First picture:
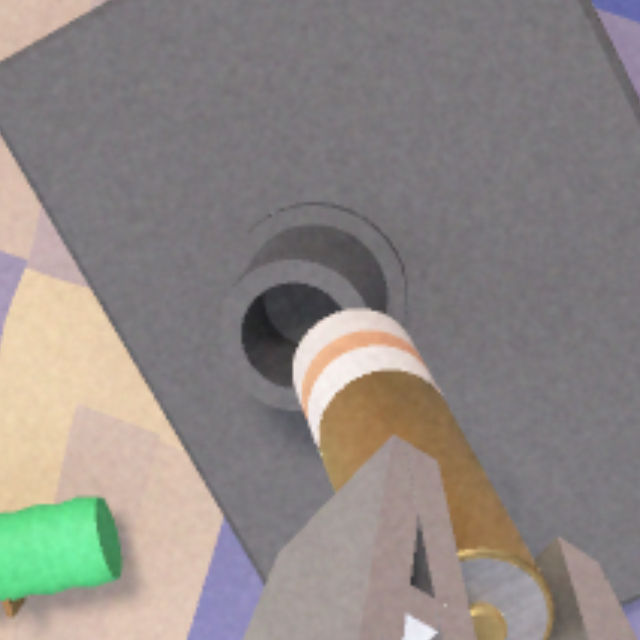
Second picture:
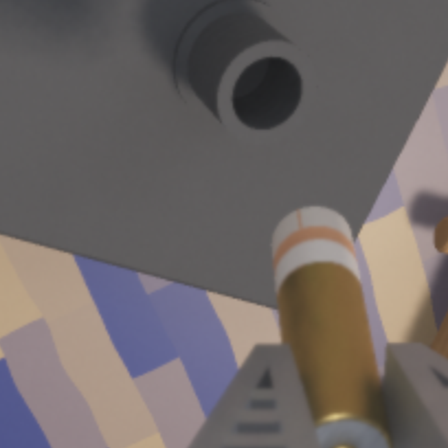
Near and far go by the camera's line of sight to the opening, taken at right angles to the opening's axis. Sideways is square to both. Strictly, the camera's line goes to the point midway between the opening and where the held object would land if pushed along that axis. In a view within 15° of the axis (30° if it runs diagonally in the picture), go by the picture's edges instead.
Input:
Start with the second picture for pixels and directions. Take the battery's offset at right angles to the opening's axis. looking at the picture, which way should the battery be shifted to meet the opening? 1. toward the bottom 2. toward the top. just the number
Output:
2
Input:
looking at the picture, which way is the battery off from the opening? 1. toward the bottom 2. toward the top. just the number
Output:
1
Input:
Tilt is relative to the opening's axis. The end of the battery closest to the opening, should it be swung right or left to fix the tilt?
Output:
It should be swung left.
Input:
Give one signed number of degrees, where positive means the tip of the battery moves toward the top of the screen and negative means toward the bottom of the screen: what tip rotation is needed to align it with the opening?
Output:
-6
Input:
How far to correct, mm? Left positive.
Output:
-3 mm
